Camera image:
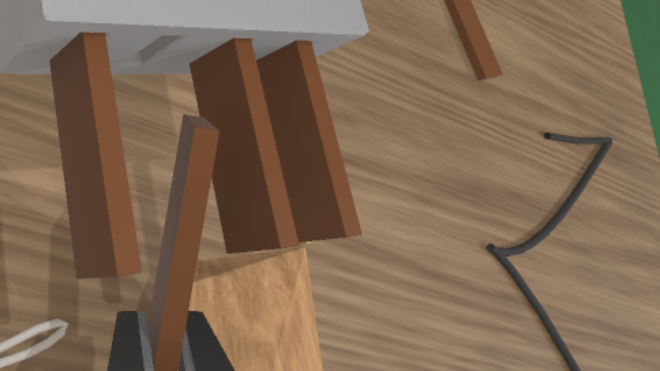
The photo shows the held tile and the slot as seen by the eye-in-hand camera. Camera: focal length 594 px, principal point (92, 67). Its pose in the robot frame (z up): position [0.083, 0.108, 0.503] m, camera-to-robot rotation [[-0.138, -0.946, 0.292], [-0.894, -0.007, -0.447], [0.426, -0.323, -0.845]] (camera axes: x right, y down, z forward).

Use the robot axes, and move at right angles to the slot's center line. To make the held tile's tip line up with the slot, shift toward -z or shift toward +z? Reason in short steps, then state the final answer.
Move to the right ≈ -7.2 mm, along [0.00, -0.81, 0.58]
Move further from the camera ≈ 0.4 mm, along [0.00, -0.58, -0.81]
z: -7.2 × 0.58 + 0.4 × -0.81 = -4.5 mm
Answer: -z

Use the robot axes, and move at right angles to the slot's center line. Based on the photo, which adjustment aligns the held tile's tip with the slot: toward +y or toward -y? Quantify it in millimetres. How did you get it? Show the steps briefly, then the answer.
Move to the right ≈ -7.2 mm, along [0.00, -0.81, 0.58]
Move further from the camera ≈ 0.4 mm, along [0.00, -0.58, -0.81]
y: -7.2 × -0.81 + 0.4 × -0.58 = 5.6 mm
Answer: 5.6 mm +y

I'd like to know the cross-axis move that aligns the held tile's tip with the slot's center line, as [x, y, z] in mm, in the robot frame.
[0.0, 5.6, -4.5]

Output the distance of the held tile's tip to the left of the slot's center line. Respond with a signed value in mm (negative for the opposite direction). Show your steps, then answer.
Leading end at (200, 121), slot at (152, 51)
Gap along the axis ≈ 17.0 mm
Pushed straight in, it lands at (185, 44)
Its miss has a component of 33.6 px to the right
Scale that way ≈ 4.67 px/mm
Offset = 33.6 / 4.67 = 7.2 mm
Answer: -7.2

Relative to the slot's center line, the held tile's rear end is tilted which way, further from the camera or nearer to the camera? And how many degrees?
18° further

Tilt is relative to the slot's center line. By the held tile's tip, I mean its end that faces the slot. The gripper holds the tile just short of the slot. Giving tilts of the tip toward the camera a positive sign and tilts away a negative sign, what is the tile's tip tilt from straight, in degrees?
+18°

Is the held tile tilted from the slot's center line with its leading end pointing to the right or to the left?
Right

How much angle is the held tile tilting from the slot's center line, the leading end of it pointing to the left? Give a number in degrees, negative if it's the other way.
-20

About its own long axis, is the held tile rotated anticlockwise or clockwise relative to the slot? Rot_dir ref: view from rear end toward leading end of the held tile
Anticlockwise

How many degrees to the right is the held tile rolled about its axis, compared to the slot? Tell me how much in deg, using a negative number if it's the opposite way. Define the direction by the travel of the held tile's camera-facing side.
-27

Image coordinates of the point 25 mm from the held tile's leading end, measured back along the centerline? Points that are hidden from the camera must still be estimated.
(180, 238)

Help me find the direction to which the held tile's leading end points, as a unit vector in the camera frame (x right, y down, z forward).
[0.16, -0.99, -0.06]

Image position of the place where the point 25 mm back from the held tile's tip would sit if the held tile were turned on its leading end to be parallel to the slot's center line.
(224, 247)
